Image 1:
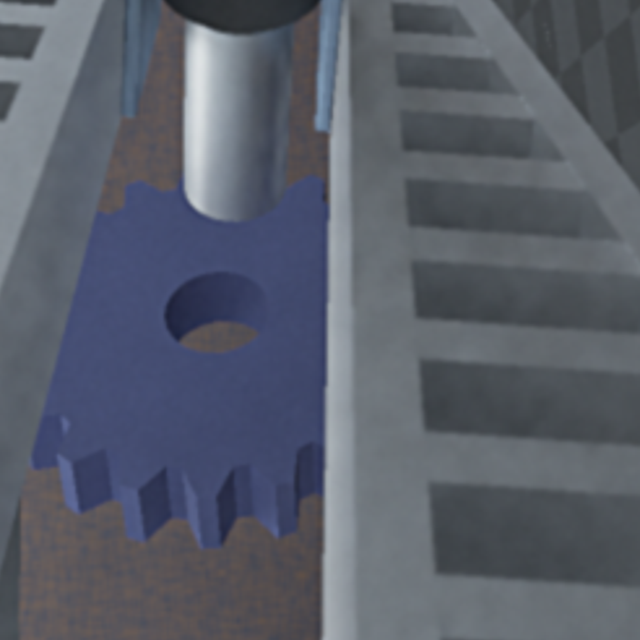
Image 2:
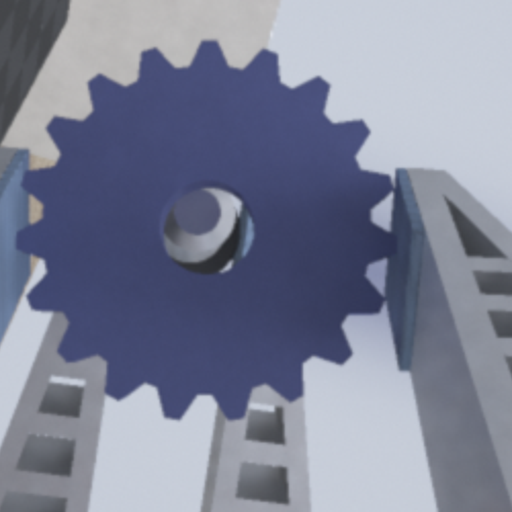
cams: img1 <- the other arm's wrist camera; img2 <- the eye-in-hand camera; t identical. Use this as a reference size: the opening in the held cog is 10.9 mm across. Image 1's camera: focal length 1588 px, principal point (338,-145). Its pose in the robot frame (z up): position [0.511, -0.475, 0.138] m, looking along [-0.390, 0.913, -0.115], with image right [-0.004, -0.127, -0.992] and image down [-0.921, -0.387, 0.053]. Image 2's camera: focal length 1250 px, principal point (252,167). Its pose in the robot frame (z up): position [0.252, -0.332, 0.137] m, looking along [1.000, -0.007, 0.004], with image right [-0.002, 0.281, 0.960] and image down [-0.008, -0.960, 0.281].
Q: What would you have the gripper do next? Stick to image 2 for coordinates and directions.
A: Swing the held cog's back end 4° right, pivoting on its leading end. Move the held cog 0.8 mm left and 3.8 mm up in the image. Then guide it straight on.
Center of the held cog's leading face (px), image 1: (217,311)
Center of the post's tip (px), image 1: (235,199)
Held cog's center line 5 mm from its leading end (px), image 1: (219,344)
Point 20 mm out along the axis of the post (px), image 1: (230,335)
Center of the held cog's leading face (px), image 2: (208,232)
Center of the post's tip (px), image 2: (197,211)
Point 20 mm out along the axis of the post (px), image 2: (205,194)
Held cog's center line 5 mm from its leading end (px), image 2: (207,229)
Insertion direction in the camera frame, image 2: [-0.09, 0.14, 0.99]
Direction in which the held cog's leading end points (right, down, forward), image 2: [-0.01, 0.14, 0.99]
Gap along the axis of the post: 12.2 mm
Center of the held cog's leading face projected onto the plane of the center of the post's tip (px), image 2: (203,241)
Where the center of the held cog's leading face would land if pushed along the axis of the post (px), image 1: (219,225)
